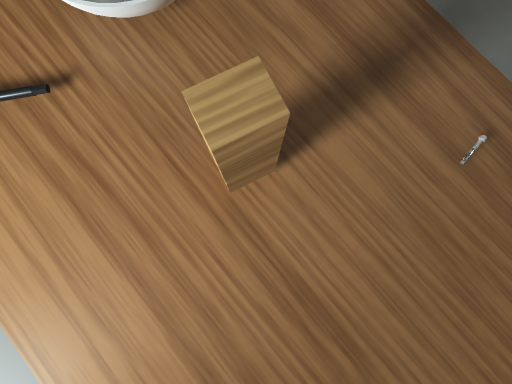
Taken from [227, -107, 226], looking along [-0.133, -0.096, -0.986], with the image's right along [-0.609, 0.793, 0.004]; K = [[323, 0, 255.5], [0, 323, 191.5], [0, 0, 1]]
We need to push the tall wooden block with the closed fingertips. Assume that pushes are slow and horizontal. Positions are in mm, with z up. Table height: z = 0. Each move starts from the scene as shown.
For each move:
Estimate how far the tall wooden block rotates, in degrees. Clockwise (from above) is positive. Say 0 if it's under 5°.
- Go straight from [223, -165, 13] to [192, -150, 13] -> 0
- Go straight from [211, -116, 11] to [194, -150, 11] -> 38
